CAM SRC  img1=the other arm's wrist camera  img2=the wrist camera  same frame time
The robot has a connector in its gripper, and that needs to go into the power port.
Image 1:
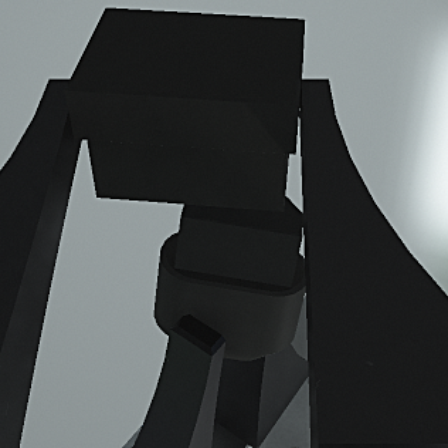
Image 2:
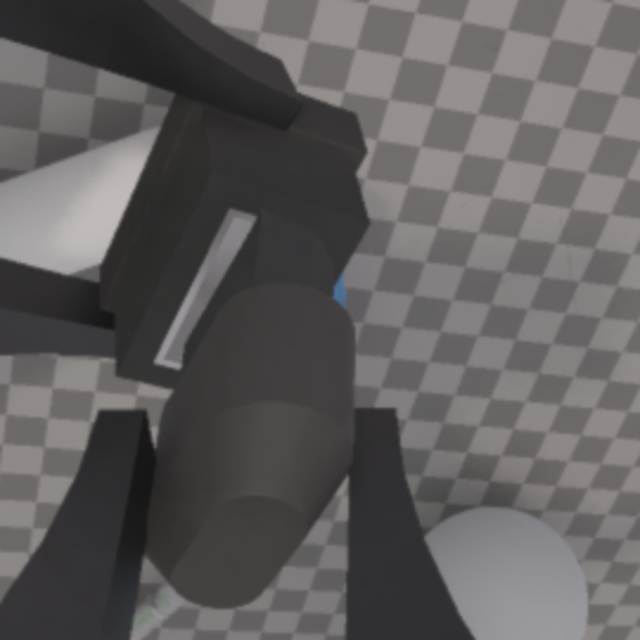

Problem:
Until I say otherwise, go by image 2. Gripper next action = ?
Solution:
Swing the connector's tail end 9.6 degrees right and 2.8 degrees closer to the camera, pivoting on its tip. Move the connector 2.8 mm left and 7.7 mm farther from the camera. Then guide it straight in.
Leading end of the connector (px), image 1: [244, 206]
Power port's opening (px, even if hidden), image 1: [199, 162]
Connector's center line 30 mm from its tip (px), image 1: [224, 323]
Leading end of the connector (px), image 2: [263, 294]
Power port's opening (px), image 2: [239, 302]
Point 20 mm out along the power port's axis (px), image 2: [254, 420]
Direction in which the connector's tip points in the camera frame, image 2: [0.00, -0.68, 0.73]
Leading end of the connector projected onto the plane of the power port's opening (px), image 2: [256, 246]
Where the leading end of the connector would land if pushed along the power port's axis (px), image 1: [244, 171]
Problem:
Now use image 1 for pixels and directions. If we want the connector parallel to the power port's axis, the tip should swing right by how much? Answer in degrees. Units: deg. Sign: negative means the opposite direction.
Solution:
-8.2
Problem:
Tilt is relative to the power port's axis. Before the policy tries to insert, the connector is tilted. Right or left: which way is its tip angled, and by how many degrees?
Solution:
Right, 8.2 degrees
